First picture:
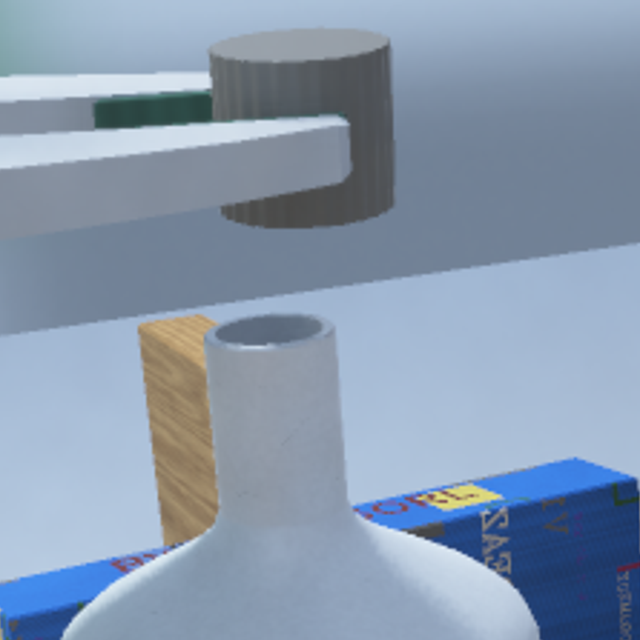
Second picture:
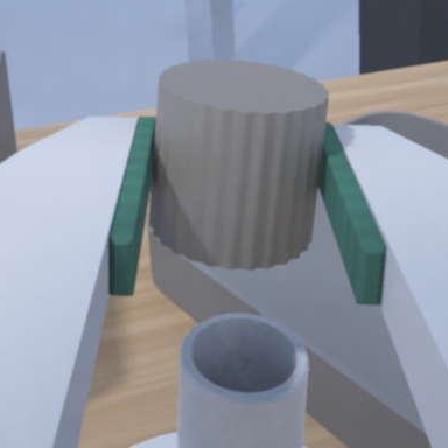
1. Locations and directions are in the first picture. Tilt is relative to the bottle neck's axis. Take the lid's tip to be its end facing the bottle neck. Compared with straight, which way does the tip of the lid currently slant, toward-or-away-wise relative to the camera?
Away from the camera
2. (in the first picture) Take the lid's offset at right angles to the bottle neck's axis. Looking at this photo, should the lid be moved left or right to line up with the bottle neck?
It should be moved left.
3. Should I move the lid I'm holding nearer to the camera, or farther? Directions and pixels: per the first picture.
I should move it nearer.
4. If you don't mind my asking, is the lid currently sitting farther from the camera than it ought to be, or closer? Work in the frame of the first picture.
farther
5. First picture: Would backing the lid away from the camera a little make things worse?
Yes
